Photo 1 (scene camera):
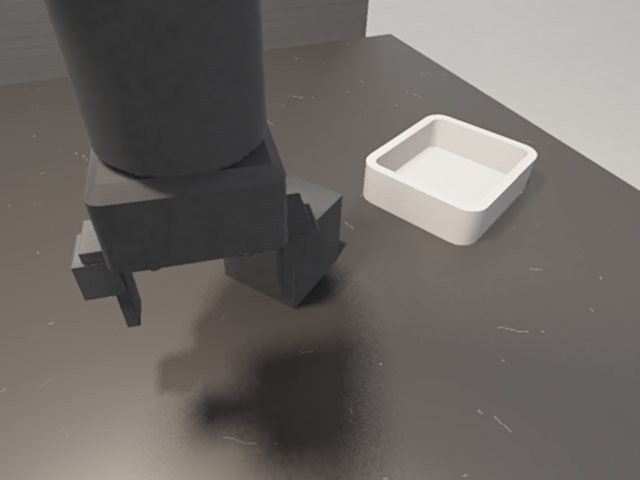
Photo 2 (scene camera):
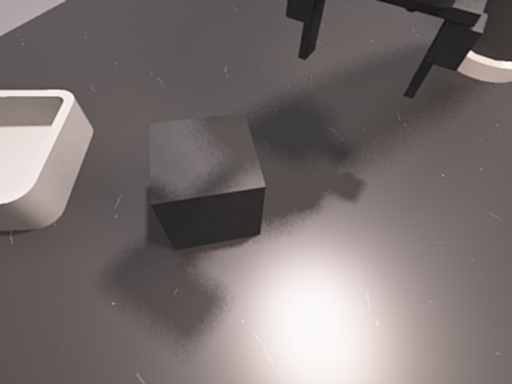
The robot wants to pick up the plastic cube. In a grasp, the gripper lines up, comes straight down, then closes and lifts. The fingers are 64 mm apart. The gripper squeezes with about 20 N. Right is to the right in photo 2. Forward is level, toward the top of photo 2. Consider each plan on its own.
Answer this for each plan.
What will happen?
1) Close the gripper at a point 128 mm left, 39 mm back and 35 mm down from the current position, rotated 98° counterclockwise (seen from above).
It slips out as the fingers close.
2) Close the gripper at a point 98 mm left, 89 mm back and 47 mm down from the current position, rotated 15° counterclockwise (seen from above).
It slips out as the fingers close.
